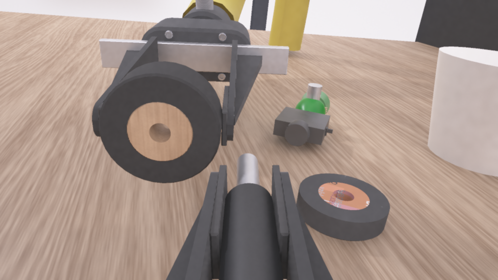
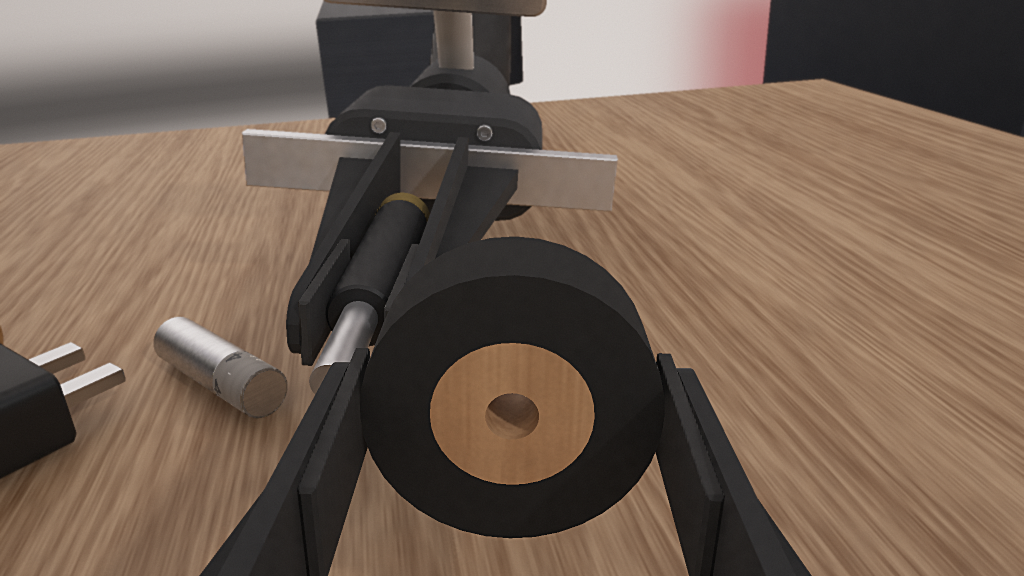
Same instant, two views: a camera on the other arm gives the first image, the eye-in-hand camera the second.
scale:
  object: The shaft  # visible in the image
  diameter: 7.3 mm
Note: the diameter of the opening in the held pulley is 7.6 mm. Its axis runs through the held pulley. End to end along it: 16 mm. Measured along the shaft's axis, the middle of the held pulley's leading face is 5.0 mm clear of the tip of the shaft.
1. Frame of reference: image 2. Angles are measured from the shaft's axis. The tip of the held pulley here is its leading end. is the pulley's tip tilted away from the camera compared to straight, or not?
yes
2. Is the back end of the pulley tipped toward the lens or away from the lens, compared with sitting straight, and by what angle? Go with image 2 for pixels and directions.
Toward the lens, 2°
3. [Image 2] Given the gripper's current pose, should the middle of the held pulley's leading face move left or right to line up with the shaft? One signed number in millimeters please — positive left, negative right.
28
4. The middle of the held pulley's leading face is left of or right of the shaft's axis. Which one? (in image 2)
right
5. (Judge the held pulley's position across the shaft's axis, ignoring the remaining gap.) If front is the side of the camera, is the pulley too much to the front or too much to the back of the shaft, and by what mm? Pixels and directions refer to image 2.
Too much to the front, 15 mm.
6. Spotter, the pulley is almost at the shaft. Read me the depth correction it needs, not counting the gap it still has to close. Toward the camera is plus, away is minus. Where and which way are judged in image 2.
-15 mm
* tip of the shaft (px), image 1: (247, 162)
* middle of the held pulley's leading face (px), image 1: (159, 133)
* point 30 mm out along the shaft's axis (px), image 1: (246, 129)
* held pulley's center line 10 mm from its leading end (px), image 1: (164, 121)
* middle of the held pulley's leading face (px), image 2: (513, 361)
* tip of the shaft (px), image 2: (330, 383)
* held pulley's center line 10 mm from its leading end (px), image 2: (512, 393)
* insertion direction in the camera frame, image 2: [0.02, -0.41, 0.91]
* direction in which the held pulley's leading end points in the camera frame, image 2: [0.01, -0.38, 0.92]
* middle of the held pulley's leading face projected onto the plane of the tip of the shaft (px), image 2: (513, 346)
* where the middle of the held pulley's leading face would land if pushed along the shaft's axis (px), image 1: (157, 138)
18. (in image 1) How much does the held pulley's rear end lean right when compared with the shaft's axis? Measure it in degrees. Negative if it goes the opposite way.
-1
